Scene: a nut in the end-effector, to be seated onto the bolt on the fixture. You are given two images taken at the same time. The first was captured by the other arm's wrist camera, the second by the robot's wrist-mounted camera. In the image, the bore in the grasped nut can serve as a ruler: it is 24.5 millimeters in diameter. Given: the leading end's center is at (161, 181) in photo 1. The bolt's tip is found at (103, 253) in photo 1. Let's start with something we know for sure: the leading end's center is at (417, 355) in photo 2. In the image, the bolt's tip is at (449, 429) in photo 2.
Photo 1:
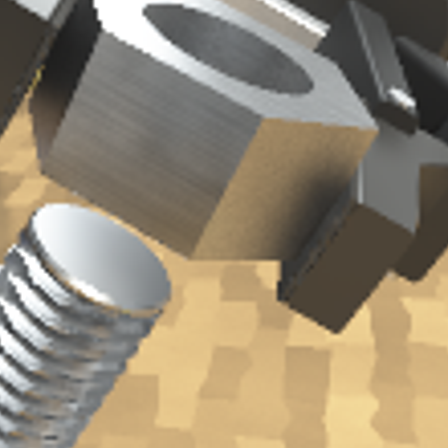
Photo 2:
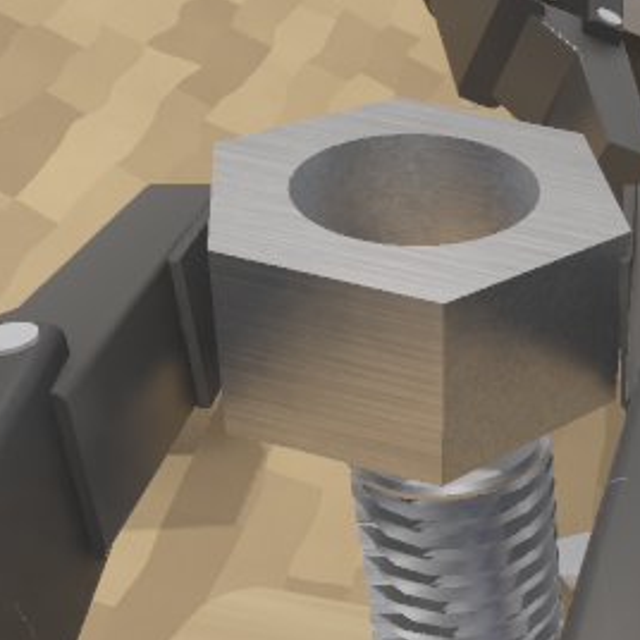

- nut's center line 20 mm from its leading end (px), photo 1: (226, 49)
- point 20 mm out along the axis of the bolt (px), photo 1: (176, 137)
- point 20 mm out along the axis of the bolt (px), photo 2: (434, 273)
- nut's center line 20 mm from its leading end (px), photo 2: (416, 189)
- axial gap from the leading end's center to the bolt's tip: 12.0 mm
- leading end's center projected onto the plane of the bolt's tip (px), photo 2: (427, 448)
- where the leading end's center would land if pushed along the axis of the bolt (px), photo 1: (119, 248)
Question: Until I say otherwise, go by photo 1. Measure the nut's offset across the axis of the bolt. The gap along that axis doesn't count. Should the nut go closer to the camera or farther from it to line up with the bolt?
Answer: Closer
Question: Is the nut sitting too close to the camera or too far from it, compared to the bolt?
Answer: Too far
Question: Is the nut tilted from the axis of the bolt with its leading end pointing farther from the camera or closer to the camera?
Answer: closer
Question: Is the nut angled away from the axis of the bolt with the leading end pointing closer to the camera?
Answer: yes
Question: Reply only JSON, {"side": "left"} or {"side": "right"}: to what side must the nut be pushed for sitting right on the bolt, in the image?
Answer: {"side": "left"}
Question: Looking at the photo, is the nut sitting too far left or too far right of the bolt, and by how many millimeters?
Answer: Too far right, 1.5 mm
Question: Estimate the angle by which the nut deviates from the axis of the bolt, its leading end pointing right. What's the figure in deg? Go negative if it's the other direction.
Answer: 6
